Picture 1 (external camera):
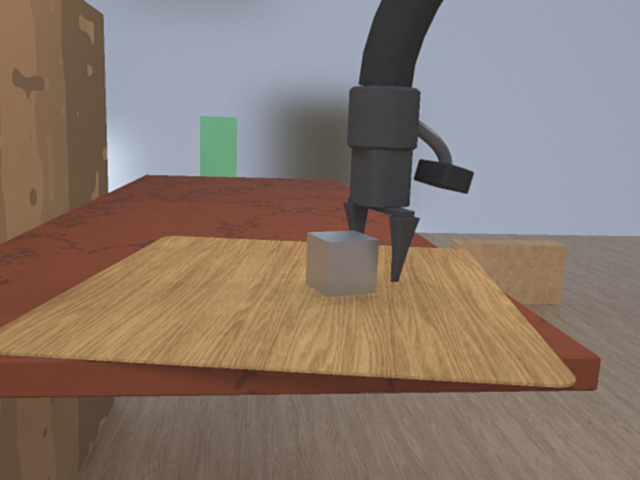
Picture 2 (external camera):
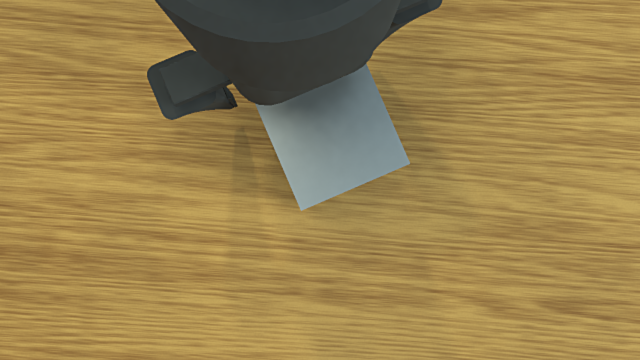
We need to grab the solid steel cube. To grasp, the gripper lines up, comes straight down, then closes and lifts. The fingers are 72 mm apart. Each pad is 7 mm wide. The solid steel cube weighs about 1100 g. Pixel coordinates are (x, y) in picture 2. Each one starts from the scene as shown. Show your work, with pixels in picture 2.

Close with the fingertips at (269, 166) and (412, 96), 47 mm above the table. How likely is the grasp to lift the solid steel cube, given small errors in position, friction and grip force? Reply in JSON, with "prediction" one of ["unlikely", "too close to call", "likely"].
Way in: clear.
The fingers overlap it by 5 mm from their tips.
Width at the pads: 52 mm
Once gripped, the pads press on it head-on.
Weight: about 1100 g
Center of mass: (331, 139), 1 mm horizontally from the middle of where it's gripped
The pads can hold that.
Answer: {"prediction": "likely"}

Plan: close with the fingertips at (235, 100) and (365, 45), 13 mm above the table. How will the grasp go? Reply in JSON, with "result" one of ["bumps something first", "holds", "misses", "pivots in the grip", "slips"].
Way in: clear.
Between the pads: nothing. They close 9 mm to the side of it.
Answer: {"result": "misses"}

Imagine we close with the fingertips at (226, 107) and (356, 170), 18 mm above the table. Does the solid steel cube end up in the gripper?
Way in: a finger hits the solid steel cube at (366, 161).
Answer: No.

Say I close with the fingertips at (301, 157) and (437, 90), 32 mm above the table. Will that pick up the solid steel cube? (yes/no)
Way in: a finger hits the solid steel cube at (300, 161).
Answer: no
